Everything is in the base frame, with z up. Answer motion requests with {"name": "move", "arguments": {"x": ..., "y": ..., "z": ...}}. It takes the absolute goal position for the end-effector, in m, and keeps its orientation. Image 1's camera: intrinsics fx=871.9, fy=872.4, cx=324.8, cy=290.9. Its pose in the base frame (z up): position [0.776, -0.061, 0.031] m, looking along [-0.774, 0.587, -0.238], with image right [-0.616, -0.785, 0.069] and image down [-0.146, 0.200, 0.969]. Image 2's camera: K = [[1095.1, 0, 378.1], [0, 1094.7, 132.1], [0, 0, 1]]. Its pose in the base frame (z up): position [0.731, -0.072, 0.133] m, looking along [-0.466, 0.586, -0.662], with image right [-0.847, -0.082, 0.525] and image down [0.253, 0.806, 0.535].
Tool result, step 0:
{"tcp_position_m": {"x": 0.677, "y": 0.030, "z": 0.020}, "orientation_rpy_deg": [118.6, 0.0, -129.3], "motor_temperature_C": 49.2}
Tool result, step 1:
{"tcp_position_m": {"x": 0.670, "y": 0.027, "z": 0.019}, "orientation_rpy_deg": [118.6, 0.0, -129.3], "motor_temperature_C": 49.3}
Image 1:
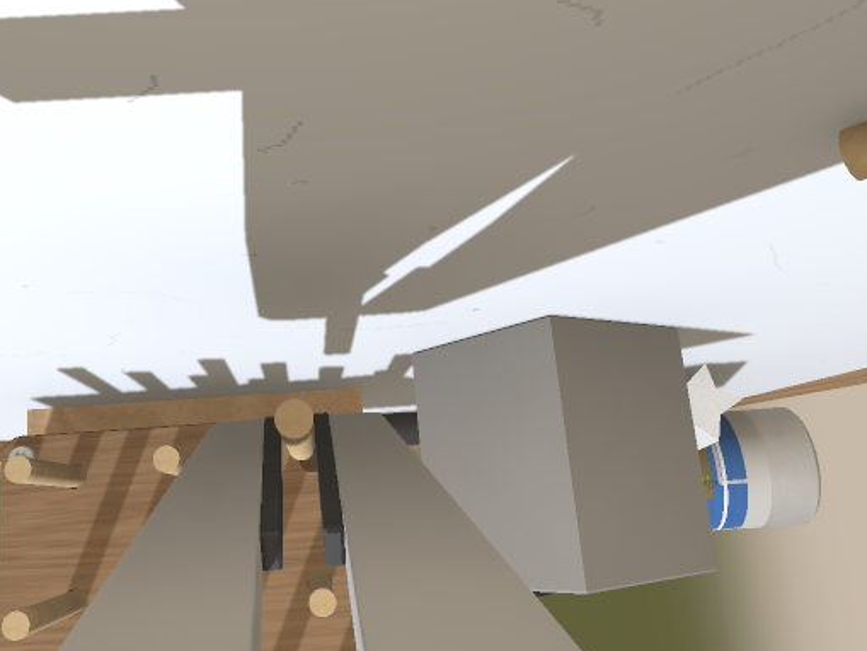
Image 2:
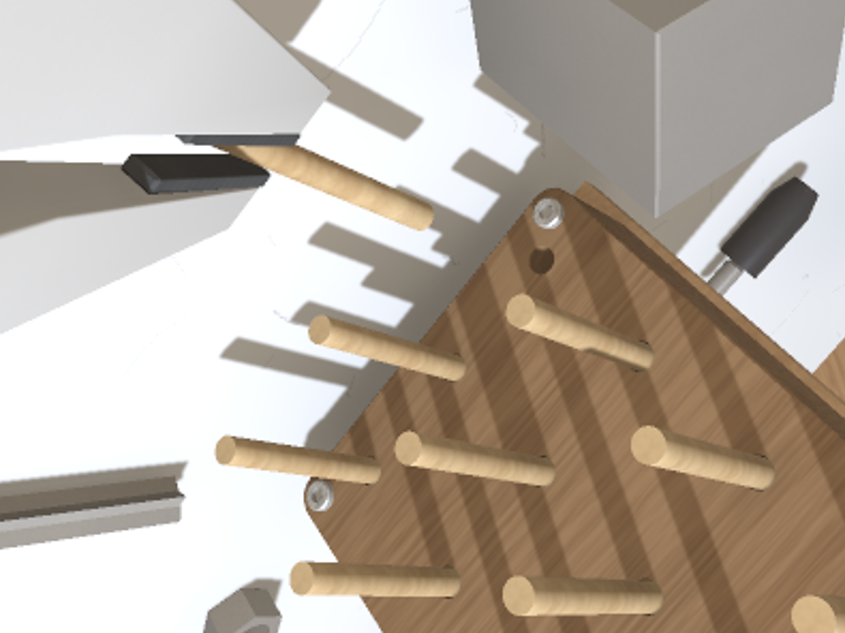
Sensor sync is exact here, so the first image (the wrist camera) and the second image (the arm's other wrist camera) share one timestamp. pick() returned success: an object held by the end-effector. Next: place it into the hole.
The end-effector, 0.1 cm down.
{"name": "move", "arguments": {"x": 0.670, "y": 0.027, "z": 0.018}}
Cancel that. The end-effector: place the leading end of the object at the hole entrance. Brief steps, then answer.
Now at {"x": 0.670, "y": 0.027, "z": 0.019}
Move by {"x": -0.031, "y": 0.023, "z": 0.001}
x: 0.670 - 0.031 = 0.639
y: 0.027 + 0.023 = 0.050
z: 0.019 + 0.001 = 0.020
So: {"name": "move", "arguments": {"x": 0.639, "y": 0.050, "z": 0.020}}
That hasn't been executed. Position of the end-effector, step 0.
{"x": 0.677, "y": 0.030, "z": 0.020}
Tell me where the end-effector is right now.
{"x": 0.670, "y": 0.027, "z": 0.019}
